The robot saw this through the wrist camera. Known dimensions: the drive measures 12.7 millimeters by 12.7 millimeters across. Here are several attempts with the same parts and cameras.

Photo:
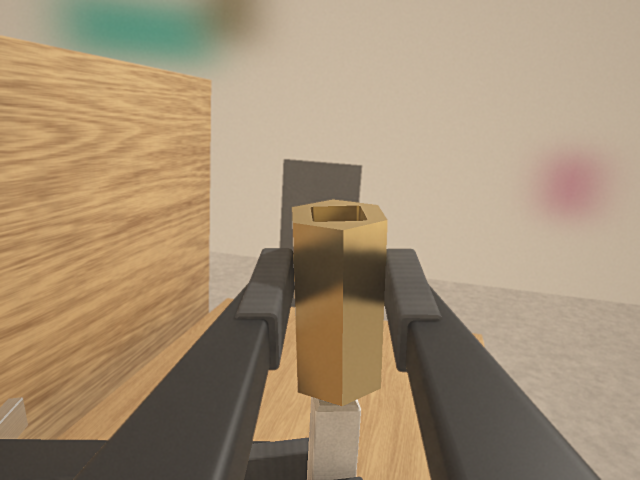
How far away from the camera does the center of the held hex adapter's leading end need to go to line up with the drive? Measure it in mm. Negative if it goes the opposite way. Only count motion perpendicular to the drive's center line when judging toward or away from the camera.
-0.1

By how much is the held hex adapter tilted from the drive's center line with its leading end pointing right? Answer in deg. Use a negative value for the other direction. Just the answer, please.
3

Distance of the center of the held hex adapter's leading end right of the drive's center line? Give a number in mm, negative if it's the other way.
0.1

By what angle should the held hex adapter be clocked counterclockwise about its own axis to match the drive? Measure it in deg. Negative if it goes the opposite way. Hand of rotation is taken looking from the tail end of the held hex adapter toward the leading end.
3

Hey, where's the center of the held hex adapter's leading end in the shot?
(337, 376)

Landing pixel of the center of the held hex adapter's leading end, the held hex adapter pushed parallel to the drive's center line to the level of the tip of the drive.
(335, 395)

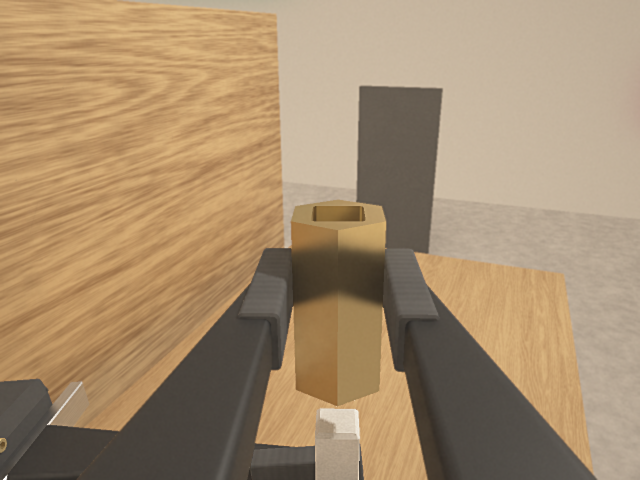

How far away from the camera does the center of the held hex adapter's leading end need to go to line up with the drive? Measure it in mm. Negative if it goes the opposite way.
0.0

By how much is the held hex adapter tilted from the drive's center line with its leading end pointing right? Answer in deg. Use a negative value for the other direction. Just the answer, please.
0

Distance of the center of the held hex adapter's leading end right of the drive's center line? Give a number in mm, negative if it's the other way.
0.0

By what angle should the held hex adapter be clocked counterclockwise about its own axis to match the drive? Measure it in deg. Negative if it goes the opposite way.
0

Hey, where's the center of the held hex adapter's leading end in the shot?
(337, 376)

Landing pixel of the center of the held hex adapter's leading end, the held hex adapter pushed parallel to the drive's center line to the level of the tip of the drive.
(337, 420)
